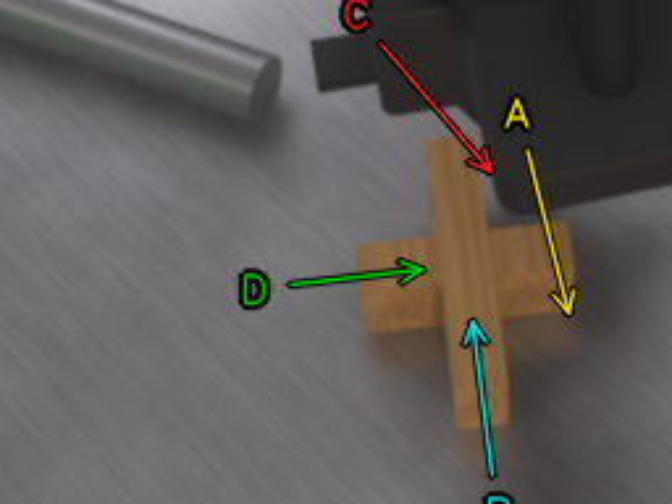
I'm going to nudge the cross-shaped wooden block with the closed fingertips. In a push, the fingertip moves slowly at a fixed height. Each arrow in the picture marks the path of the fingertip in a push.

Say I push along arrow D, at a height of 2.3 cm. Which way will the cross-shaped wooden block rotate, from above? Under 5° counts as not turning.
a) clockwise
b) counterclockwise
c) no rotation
c
